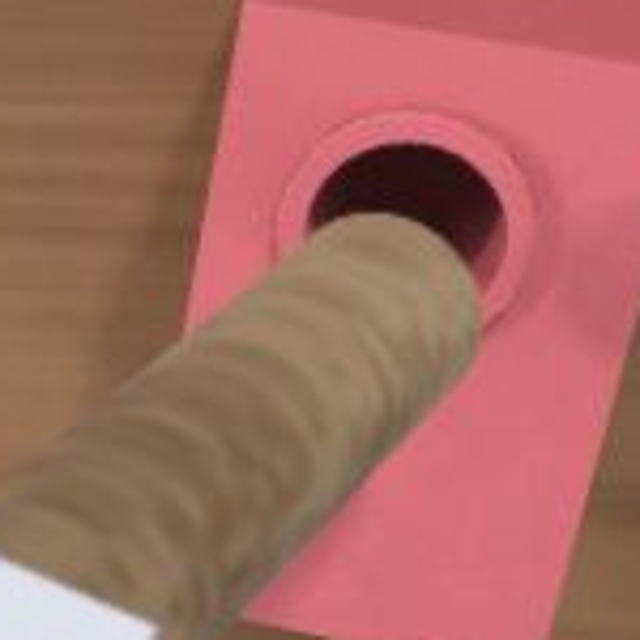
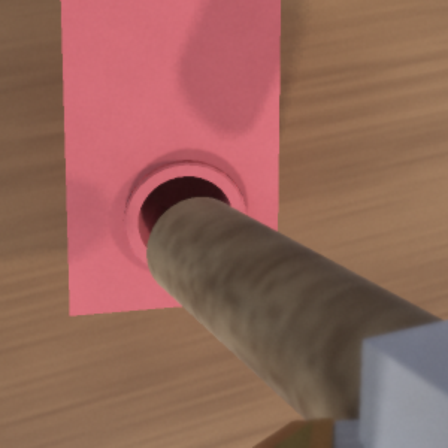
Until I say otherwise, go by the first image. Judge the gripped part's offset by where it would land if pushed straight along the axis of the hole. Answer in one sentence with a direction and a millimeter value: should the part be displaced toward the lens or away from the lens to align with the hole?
It should be displaced 0.6 mm toward the lens.

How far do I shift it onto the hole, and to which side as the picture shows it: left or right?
1.1 mm to the right

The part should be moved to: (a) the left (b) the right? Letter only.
b

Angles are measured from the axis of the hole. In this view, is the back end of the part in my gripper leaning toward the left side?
Yes

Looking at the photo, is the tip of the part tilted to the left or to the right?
To the right.
